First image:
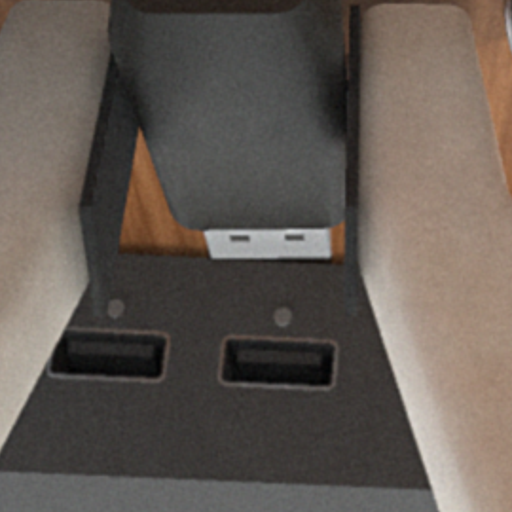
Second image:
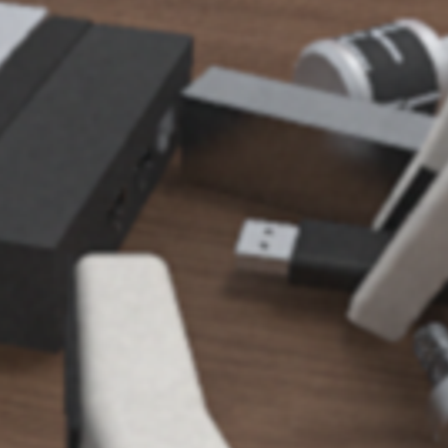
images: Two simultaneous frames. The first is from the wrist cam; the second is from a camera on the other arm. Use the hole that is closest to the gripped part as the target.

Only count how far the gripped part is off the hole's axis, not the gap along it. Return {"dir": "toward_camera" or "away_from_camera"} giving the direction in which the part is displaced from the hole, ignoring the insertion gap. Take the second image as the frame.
{"dir": "away_from_camera"}
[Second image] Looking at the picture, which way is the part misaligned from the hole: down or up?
Down
